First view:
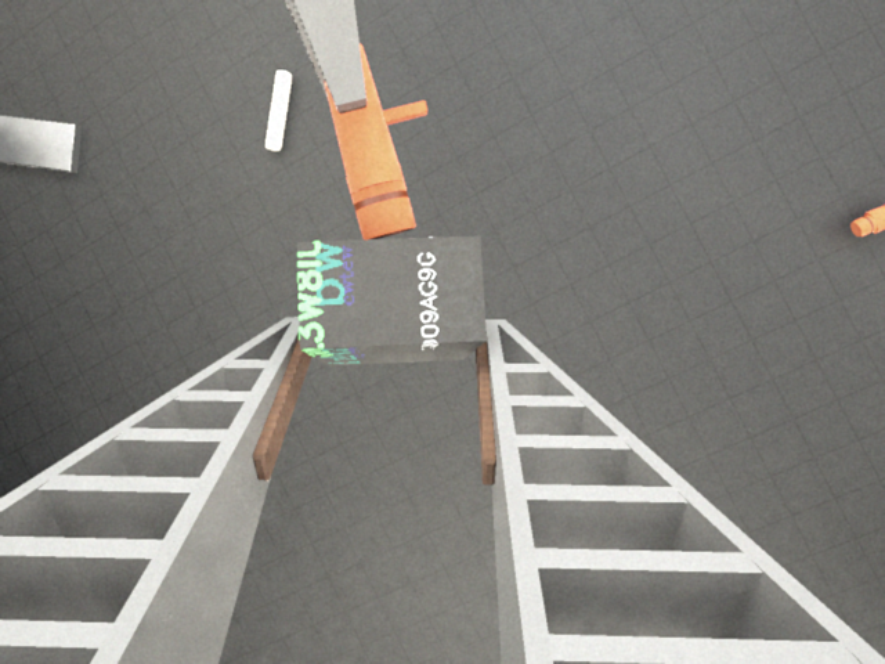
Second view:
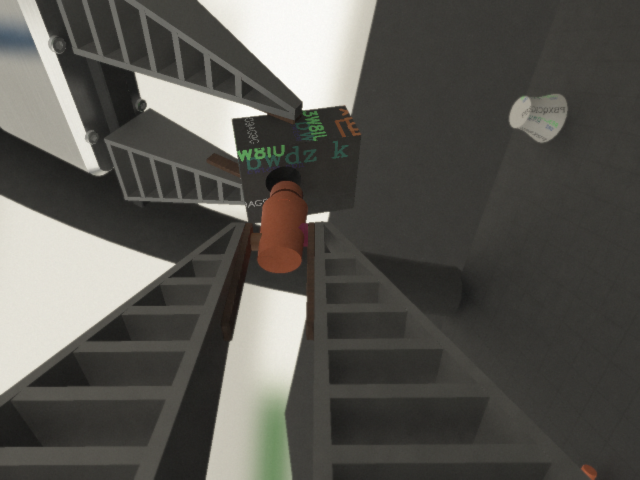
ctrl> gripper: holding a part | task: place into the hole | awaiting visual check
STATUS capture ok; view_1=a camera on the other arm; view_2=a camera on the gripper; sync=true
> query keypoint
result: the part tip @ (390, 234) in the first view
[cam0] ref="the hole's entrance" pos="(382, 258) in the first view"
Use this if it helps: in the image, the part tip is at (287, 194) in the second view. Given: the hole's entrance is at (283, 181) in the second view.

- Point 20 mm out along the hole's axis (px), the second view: (297, 230)
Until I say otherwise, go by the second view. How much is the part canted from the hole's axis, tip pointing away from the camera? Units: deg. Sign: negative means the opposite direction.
+15
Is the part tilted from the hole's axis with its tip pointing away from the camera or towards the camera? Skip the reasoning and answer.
Away
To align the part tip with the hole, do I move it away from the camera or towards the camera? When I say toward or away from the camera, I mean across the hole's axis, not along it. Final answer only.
Towards
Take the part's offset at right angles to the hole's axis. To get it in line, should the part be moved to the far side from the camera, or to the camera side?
To the camera side, 1.4 mm.
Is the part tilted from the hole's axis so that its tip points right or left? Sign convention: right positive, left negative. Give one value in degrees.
+11
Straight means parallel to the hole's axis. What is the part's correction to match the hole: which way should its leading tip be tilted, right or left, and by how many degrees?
Left, 11 degrees
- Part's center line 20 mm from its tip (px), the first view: (358, 116)
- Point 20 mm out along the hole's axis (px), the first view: (378, 146)
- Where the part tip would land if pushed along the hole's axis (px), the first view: (391, 258)
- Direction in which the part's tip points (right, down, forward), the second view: [0.00, -0.57, 0.82]
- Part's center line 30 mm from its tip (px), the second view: (279, 259)
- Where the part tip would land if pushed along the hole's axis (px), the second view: (284, 185)
